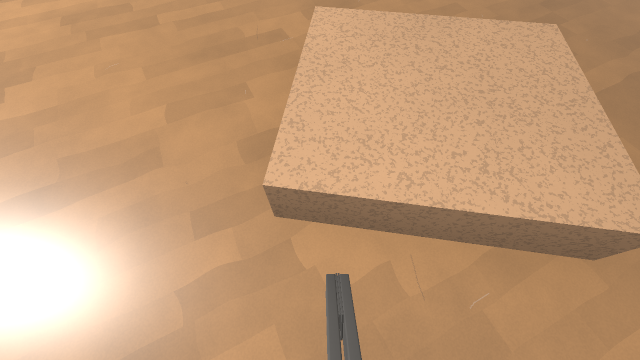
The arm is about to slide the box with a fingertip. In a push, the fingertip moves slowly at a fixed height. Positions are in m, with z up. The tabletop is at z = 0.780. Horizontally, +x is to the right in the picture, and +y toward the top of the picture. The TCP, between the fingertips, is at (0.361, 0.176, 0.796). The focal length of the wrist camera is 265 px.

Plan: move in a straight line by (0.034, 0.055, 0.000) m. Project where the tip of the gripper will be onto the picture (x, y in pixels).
(402, 164)

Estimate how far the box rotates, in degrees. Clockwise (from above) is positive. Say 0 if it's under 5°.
0

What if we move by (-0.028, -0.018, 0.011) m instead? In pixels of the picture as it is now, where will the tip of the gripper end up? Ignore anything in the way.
(250, 340)
